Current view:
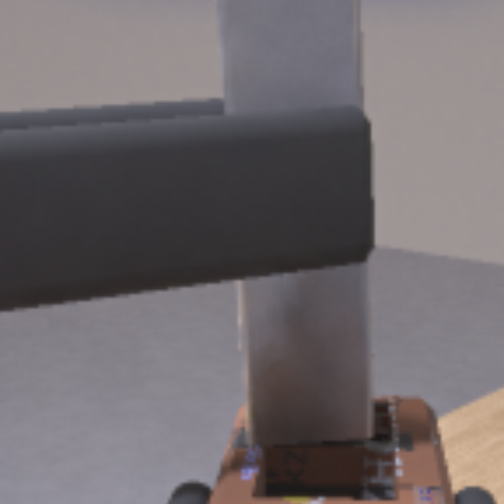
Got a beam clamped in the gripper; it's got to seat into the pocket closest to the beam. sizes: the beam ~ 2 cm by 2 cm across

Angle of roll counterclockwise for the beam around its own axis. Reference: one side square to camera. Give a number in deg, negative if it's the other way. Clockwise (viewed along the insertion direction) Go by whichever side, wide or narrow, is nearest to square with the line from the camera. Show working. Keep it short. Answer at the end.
Across its tip, its midline runs from [247, 424] to [368, 415]
Square to the camera, that would run from [247, 423] to [368, 416]
So it's rolled about 2° counterclockwise
Answer: 2
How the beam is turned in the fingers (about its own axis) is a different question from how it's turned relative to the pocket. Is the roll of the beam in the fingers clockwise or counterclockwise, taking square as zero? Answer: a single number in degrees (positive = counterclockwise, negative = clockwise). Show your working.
Across its tip, its midline runs from [247, 424] to [368, 415]
Square in the fingers, that would run from [250, 431] to [363, 409]
So it's rolled about 19° clockwise
Answer: -19
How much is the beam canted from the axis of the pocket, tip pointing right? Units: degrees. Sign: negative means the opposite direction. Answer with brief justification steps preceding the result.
Tip at [308, 419]
50 mm back along its center line: [291, 109]
If it were straight, that would be at [310, 108]
The difference has a component of 18.4 px left
At about 6.61 px/mm, that's 18.4 / 6.61 = 2.8 mm
Its rear end leans asin(2.8 / 50) = 3° that way, so its tip points right
Answer: 3
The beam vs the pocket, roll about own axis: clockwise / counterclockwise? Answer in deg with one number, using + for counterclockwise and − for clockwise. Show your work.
Across its tip, its midline runs from [247, 424] to [368, 415]
Matched to the pocket, that would run from [247, 421] to [368, 417]
So it's rolled about 6° counterclockwise
Answer: 6
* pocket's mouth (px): [331, 418]
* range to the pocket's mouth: 18.0 cm
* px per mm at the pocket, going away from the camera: 2.0
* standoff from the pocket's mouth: 1.1 mm
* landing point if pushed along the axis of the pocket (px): [307, 426]
